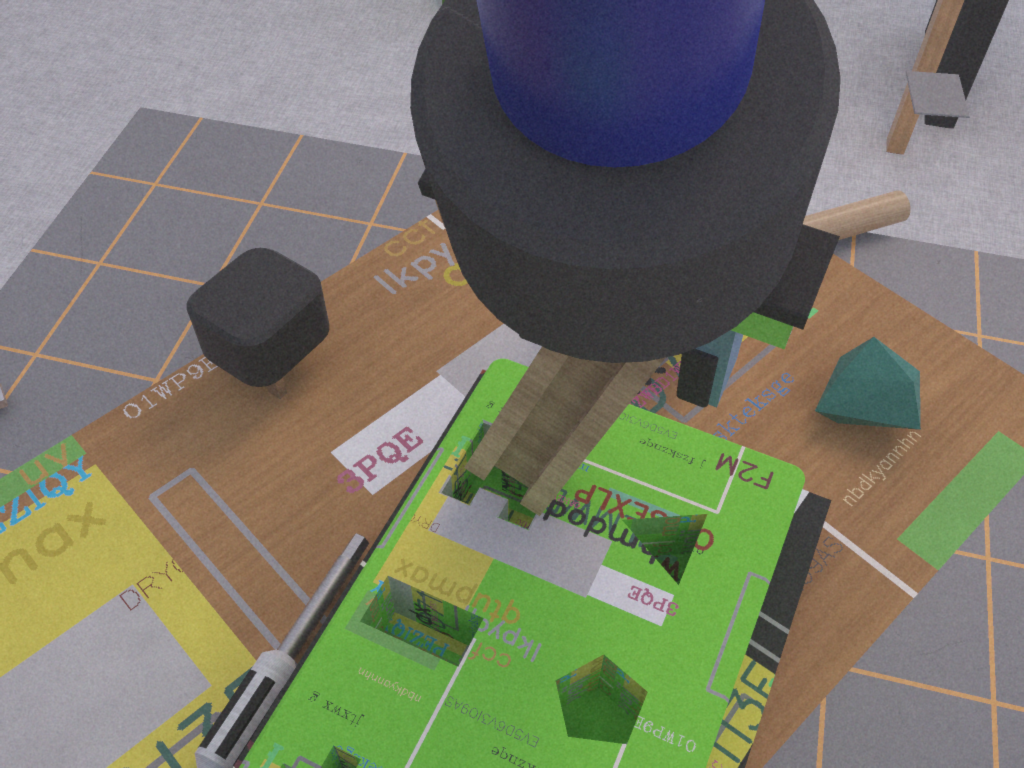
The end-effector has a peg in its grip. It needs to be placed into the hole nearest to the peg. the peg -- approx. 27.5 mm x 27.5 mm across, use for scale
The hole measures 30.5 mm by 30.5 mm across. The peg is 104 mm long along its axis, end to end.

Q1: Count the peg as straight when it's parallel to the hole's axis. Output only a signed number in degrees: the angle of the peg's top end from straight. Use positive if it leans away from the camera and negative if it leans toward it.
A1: 1.6
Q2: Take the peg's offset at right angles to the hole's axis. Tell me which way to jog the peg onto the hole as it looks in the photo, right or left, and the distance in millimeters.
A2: Left, 4.6 millimeters
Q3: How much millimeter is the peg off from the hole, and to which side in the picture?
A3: 4.6 mm to the right
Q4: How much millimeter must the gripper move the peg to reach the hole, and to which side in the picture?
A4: 4.6 mm to the left
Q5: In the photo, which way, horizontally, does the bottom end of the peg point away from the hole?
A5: Left
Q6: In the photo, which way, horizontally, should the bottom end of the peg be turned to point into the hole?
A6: Right
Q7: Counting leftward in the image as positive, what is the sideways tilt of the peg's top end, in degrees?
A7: -21.5°
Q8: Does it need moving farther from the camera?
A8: Yes.
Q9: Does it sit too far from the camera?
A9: No.
